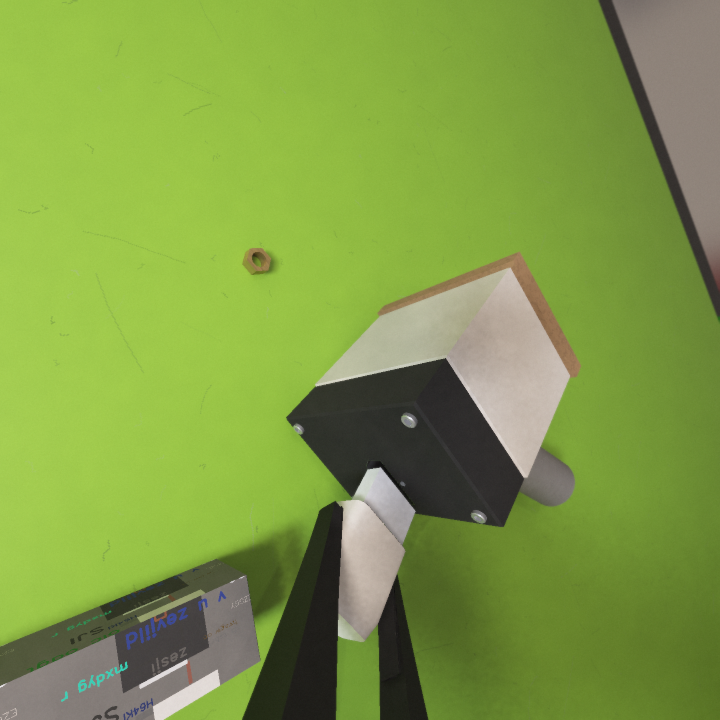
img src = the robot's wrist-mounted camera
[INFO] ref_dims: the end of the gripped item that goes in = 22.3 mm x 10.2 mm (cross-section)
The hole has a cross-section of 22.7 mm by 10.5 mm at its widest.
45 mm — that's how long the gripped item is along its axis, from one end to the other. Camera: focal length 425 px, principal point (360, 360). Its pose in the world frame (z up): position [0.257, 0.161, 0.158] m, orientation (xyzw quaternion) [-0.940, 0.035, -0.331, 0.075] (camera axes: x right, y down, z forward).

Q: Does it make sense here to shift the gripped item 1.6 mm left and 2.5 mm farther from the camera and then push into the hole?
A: No. Tilt the gripped item's back end 7 deg left and 9 deg farther from the camera, pivoting on its tip. Then make that move, and push it straight in.
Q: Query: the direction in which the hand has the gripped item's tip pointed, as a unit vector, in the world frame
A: [0.77, 0.60, -0.19]
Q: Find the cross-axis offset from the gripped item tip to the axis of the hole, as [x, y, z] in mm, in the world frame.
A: [0.1, -0.1, -3.0]
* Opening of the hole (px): (387, 482)
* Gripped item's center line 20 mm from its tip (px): (365, 539)
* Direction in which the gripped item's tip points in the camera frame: [0.41, -0.58, 0.71]
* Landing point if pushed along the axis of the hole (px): (393, 482)
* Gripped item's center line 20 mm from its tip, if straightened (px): (356, 538)
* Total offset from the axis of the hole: 3.0 mm
